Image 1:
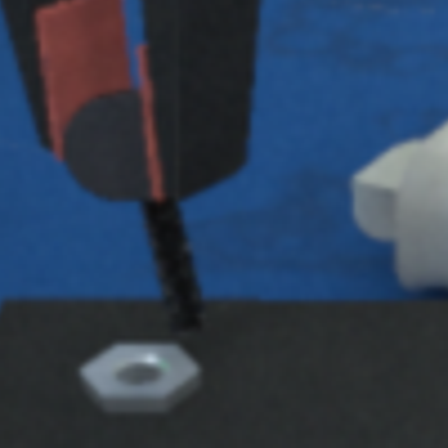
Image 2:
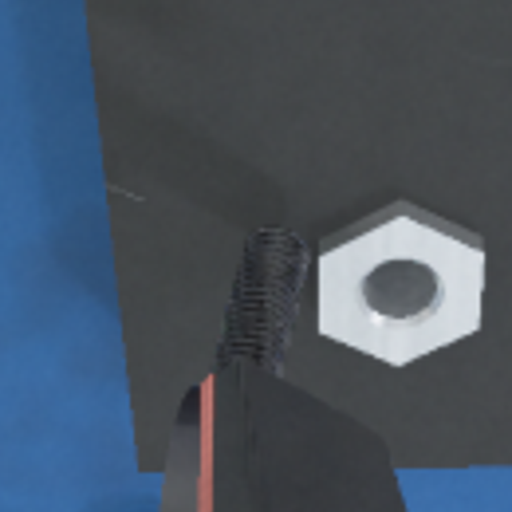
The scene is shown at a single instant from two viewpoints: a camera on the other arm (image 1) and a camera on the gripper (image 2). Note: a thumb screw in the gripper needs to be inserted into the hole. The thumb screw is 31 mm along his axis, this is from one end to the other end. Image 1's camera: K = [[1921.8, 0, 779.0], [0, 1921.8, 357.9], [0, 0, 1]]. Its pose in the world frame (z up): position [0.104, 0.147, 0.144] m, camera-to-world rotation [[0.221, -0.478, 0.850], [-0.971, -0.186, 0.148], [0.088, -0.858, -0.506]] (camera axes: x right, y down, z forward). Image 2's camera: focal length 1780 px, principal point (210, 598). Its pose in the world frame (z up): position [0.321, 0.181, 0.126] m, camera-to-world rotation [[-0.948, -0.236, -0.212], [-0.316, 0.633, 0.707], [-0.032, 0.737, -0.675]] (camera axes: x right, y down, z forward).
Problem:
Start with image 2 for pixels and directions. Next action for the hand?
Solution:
Swing the thumb screw's tail end 11 deg right and 10 deg closer to the camera, pivoting on its leading end. Move the thumb screw 8.9 mm right and 5.1 mm farther from the camera. Then push it straight in.
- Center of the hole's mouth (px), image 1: (140, 370)
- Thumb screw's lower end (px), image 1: (189, 328)
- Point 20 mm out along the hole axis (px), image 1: (126, 223)
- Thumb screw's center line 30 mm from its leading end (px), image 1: (132, 95)
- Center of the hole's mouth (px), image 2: (400, 293)
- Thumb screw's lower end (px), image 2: (277, 248)
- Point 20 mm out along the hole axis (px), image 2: (411, 478)
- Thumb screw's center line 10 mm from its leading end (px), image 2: (250, 353)
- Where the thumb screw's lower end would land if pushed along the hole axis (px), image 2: (277, 243)
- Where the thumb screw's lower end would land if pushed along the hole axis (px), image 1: (190, 332)
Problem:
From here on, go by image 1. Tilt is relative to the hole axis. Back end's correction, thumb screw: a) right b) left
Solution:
a
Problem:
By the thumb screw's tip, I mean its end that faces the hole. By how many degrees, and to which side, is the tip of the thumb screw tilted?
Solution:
8° to the right
